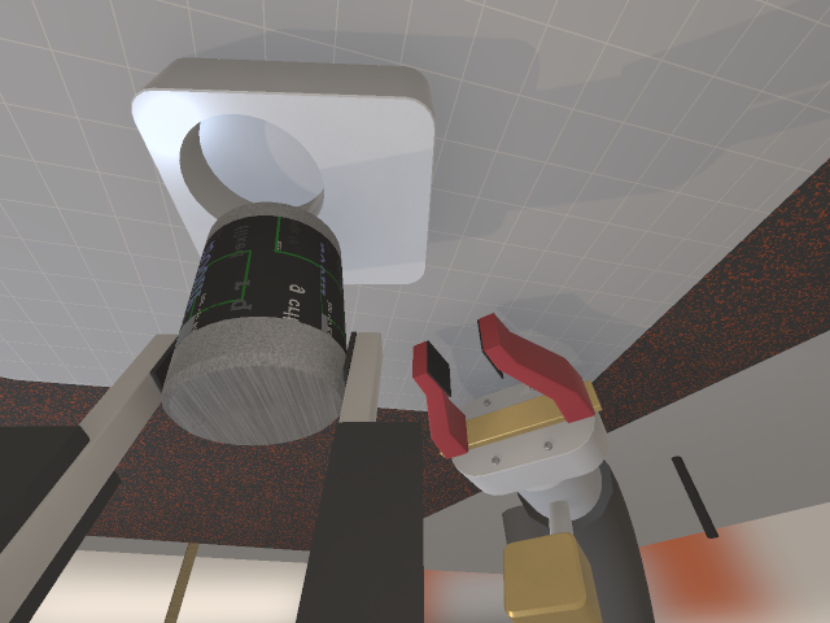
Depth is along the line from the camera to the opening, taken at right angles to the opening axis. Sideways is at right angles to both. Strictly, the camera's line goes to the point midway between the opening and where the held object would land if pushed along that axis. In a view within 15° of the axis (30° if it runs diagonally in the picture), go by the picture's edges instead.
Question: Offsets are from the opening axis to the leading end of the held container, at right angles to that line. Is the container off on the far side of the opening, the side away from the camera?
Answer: Yes
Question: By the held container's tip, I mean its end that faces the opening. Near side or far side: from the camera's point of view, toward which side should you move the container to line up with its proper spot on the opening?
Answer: Near side
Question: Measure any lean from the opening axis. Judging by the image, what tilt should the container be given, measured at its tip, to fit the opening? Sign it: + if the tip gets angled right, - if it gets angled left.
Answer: 7°
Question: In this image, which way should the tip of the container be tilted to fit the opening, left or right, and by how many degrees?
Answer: Right, 7 degrees
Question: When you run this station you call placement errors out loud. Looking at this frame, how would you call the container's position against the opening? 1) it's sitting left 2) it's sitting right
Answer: 2
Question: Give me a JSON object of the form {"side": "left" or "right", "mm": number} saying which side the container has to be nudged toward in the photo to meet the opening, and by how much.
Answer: {"side": "left", "mm": 13.8}
